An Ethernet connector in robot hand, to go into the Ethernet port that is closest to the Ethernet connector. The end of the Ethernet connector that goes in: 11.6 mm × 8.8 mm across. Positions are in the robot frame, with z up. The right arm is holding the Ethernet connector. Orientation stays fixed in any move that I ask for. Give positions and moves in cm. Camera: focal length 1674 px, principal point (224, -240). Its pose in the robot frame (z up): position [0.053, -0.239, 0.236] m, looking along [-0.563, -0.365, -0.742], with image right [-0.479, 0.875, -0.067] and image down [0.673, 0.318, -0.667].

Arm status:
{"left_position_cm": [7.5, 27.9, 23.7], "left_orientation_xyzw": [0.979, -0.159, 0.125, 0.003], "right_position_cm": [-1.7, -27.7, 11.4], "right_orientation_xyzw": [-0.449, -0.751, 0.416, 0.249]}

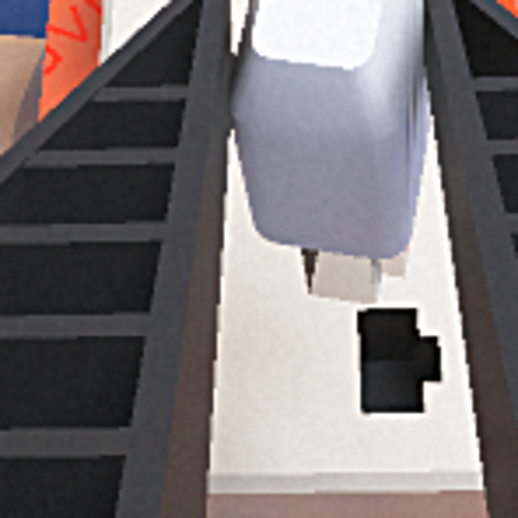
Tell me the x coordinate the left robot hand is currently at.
7.5

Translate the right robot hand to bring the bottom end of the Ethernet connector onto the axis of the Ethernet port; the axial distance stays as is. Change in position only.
[-0.2, 0.3, 0.0]
